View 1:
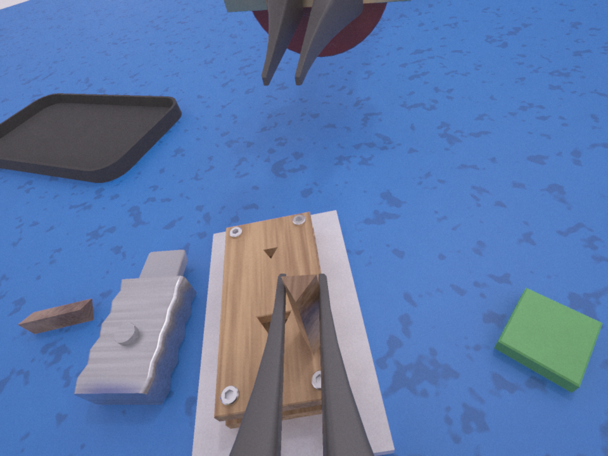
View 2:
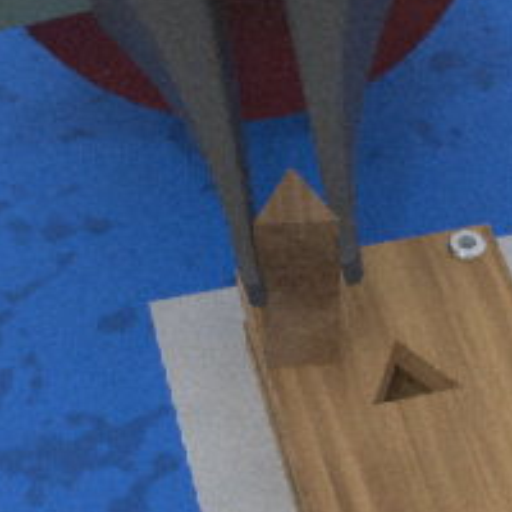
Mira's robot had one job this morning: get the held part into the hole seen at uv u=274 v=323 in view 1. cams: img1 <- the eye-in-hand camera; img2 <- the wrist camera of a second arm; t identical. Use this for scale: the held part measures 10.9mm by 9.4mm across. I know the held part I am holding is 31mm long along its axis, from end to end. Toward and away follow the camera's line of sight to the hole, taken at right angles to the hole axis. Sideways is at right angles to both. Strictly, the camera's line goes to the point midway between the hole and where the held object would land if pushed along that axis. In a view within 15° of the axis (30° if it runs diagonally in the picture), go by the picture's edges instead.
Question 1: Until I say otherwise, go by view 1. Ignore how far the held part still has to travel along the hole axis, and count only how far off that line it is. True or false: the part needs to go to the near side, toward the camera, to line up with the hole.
False
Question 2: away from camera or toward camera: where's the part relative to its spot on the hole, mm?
toward camera, 12.4 mm
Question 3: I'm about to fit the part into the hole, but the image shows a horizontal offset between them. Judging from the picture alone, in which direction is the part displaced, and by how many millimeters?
Right, 10.9 mm.
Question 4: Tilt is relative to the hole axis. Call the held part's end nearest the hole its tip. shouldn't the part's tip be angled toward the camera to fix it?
no
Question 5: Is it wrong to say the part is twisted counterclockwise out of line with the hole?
Yes
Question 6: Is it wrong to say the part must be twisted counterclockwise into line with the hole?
No
